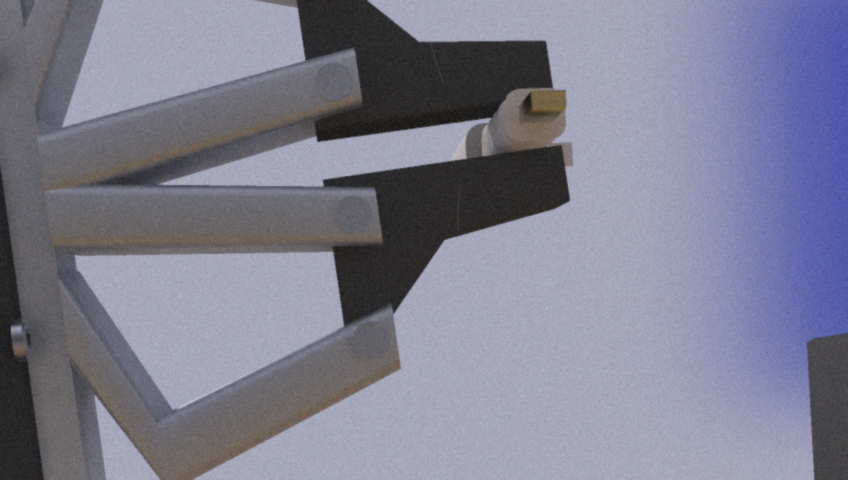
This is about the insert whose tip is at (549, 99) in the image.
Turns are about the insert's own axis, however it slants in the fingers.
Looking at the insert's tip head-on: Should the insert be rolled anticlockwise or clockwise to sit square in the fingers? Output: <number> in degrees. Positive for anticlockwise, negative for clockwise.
6
